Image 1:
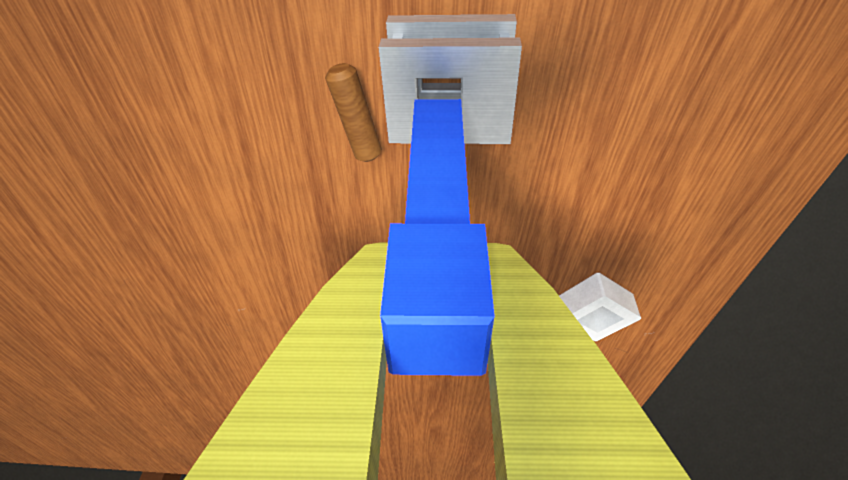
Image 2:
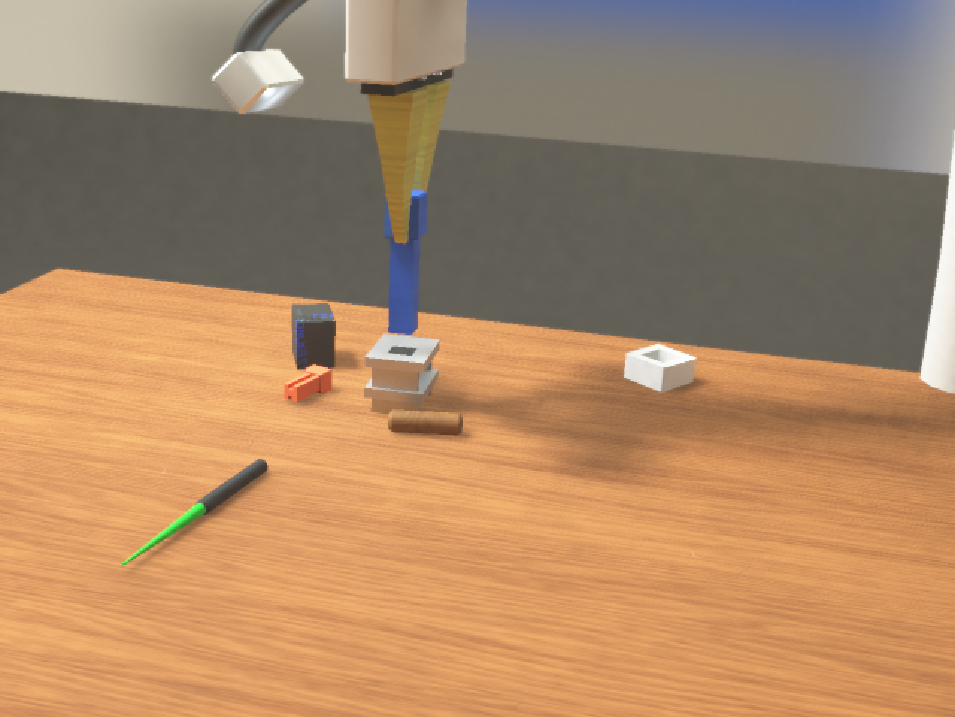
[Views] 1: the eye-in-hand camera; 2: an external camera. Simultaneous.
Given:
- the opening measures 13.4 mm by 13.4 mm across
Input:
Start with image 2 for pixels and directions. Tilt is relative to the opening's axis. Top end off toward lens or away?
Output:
away

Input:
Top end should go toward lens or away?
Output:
toward

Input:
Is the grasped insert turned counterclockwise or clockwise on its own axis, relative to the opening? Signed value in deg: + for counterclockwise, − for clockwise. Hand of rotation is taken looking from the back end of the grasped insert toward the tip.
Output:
-1
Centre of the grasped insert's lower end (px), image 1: (437, 119)
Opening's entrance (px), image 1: (439, 99)
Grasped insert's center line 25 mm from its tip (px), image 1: (437, 172)
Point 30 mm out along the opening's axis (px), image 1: (434, 158)
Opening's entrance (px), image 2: (402, 349)
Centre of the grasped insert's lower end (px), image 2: (403, 330)
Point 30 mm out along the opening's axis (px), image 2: (403, 297)
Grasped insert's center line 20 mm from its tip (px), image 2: (403, 294)
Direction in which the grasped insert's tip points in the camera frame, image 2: [-0.04, 0.95, 0.31]
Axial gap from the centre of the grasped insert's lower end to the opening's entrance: 11 mm
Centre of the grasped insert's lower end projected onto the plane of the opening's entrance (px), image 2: (402, 349)
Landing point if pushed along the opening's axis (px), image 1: (439, 100)
